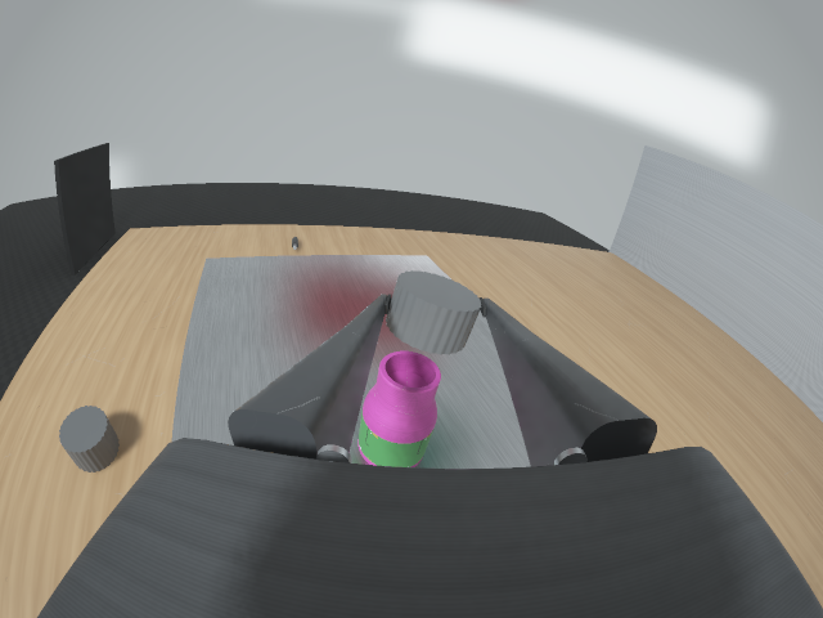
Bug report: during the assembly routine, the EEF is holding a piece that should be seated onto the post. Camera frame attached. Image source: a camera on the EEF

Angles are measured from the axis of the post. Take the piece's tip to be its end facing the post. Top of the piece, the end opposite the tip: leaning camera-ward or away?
Away
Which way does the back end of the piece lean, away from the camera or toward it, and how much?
Away from the camera, 6 degrees.
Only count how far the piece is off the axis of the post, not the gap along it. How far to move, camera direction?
8.0 mm away from the camera.
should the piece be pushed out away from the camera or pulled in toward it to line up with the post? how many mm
pushed out away from the camera, 8.0 mm
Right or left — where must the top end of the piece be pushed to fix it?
It must be pushed to the left.
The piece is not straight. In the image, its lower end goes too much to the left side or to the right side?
left
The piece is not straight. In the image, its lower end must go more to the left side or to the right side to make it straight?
right
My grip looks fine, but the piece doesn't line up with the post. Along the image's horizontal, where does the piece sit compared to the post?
To the right of it.
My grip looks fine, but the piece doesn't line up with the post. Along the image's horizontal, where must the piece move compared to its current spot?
To the left of it.
